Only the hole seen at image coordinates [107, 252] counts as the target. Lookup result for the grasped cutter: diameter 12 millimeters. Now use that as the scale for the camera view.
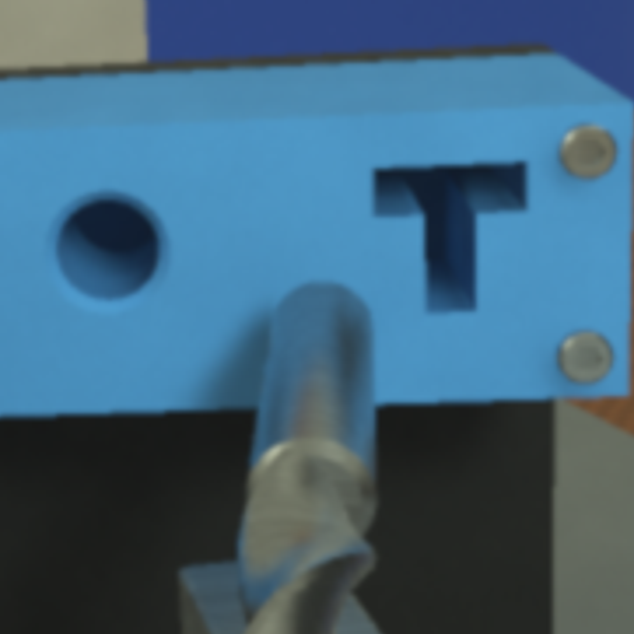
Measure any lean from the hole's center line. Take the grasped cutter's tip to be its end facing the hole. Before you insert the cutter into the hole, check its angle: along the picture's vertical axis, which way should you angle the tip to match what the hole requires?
Down
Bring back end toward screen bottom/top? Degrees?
Toward screen top, 4°
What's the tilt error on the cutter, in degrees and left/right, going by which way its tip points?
5° right
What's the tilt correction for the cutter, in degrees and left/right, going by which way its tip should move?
5° left
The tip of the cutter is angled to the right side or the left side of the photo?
It is angled to the right side.
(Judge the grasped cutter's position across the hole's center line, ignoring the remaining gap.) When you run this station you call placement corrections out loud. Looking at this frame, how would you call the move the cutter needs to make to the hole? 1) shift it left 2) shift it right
1
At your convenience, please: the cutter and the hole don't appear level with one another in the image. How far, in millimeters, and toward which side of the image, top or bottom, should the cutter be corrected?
Toward the top, 6.3 mm
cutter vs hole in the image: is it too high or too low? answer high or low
low
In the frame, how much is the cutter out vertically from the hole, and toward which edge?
6.3 mm, toward the bottom edge
